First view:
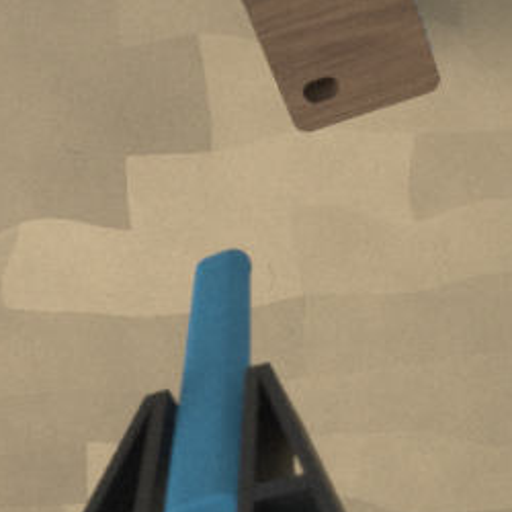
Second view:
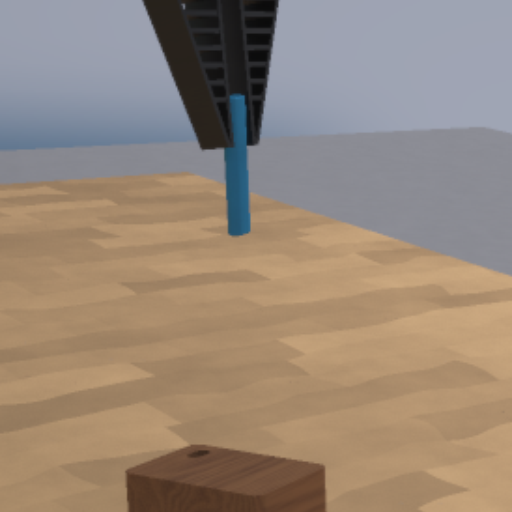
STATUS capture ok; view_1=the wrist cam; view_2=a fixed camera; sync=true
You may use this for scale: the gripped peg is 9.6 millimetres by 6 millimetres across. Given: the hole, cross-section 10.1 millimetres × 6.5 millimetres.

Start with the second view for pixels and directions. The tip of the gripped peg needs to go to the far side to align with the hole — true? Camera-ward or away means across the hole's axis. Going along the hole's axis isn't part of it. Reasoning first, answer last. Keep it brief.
The second view: tip at (239, 233), hole at (198, 453)
The first view: tip at (223, 266), hole at (321, 90)
Let g be the gap along the axis, d the offset away from the second view's camera, and s the offset to the right in the second view
s ≈ 19.6 mm
In the second view it looks 81.4 mm out along the axis: 0.96 g + 0.28 d = 81.4
In the first view it looks 28.4 mm out along the axis: 0.42 g + 0.76 d - 0.49 s = 28.4
Solving: g = 83.7 mm, d = 3.8 mm
=> No
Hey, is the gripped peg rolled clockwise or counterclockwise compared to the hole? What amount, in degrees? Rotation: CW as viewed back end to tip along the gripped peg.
0 degrees
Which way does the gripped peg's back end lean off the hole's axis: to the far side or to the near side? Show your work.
If it were straight, the gripped peg would be seen about 82° from end-on
It's seen about 76° from end-on
Its back end leans 82 - 76 = 6° to the near side, so its tip points to the far side
=> Near side
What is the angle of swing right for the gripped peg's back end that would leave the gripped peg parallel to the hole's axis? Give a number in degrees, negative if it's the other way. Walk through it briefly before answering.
Tip at (239, 233)
50 mm back along its center line: (233, 101)
If it were straight, that would be at (232, 100)
The difference has a component of 0.3 px right
At about 2.76 px/mm, that's 0.3 / 2.76 = 0.1 mm
Its back end leans asin(0.1 / 50) = 0° that way
=> 0
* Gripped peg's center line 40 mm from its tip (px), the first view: (211, 442)
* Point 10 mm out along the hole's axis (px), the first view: (322, 106)
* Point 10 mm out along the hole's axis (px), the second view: (197, 428)
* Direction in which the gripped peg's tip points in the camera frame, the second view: [-0.01, 0.96, 0.28]
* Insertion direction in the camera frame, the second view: [0.01, 0.98, 0.19]
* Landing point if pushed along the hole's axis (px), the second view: (250, 447)
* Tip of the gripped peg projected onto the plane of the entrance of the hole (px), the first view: (248, 69)
